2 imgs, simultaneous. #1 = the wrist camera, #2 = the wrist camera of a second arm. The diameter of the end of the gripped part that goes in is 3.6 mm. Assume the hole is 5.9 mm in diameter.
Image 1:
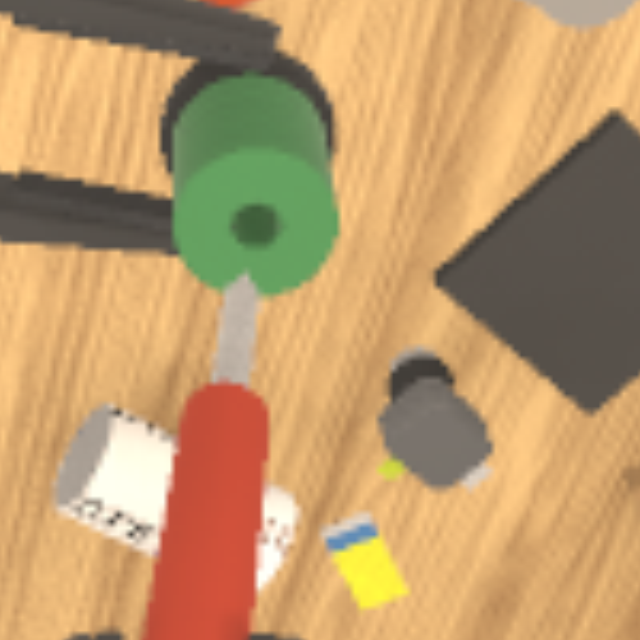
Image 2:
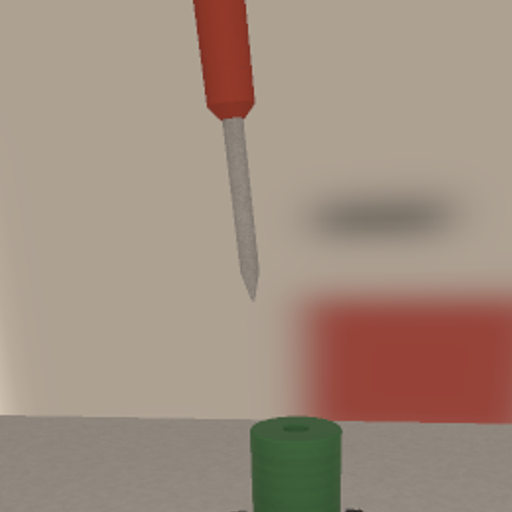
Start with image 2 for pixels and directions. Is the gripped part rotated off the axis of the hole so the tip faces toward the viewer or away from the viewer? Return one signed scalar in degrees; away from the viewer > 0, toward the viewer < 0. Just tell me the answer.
6
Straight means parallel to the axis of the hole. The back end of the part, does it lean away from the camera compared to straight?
No
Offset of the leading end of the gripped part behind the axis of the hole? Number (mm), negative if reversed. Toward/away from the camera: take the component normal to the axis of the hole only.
-3.2
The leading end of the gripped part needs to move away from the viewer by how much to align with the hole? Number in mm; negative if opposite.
3.2
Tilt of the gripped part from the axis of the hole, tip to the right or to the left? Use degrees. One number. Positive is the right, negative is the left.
5
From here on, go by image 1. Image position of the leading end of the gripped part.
(244, 275)
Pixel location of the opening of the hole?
(255, 227)
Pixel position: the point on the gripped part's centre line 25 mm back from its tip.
(230, 386)
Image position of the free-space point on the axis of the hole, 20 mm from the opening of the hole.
(263, 313)
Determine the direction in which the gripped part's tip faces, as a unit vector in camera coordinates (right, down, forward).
[0.08, -0.53, 0.84]
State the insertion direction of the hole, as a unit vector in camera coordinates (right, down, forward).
[-0.01, -0.60, 0.80]
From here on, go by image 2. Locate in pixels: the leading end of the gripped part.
(253, 301)
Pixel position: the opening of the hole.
(296, 427)
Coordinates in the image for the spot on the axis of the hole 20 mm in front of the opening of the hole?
(295, 332)
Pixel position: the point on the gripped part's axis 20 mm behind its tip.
(240, 184)
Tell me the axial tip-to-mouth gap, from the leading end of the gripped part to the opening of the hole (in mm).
26.3
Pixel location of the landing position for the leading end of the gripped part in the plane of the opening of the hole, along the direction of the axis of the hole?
(257, 432)
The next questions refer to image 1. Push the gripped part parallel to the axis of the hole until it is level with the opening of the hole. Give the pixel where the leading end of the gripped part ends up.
(236, 163)
